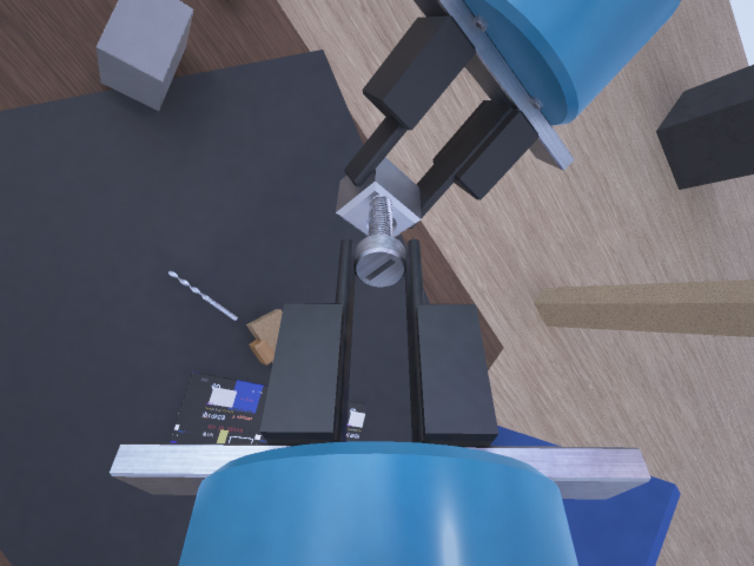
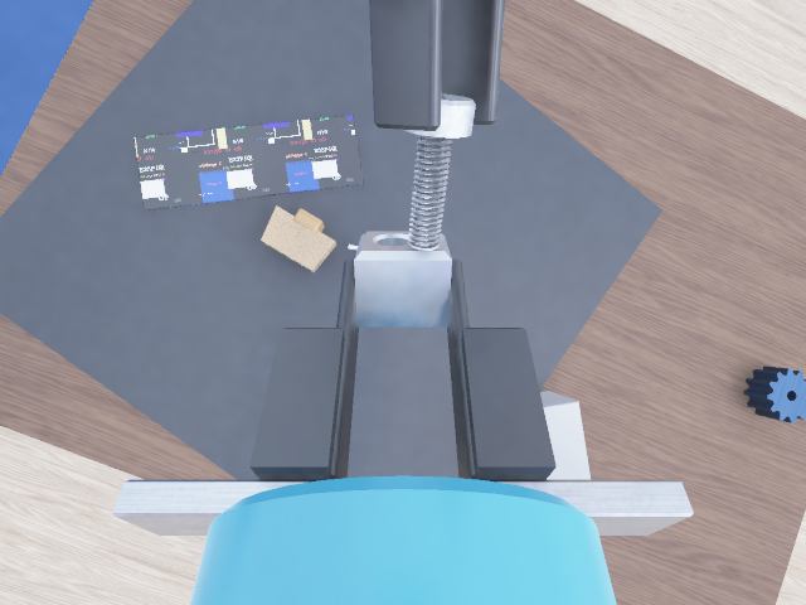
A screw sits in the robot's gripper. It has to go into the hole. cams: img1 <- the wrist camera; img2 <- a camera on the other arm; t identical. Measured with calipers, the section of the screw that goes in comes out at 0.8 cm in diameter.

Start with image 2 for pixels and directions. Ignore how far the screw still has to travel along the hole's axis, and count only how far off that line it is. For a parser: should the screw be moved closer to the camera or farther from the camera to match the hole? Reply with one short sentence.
It should be moved farther from the camera.
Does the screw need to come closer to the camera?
No.
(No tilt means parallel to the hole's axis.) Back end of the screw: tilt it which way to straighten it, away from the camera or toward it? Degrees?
Away from the camera, 6°
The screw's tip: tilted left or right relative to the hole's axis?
Left
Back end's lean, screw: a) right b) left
a
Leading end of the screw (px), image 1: [381, 204]
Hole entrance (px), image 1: [381, 224]
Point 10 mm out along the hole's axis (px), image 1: [380, 244]
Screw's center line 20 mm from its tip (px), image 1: [380, 240]
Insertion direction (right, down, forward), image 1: [0.03, -0.79, 0.62]
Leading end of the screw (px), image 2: [423, 244]
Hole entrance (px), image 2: [393, 239]
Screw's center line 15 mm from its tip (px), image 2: [430, 184]
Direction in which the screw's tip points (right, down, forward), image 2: [-0.08, 0.85, 0.52]
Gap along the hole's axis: 1 mm
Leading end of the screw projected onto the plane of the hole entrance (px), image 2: [423, 248]
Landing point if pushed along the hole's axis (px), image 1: [381, 202]
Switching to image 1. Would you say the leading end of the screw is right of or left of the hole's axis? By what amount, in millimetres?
0 mm
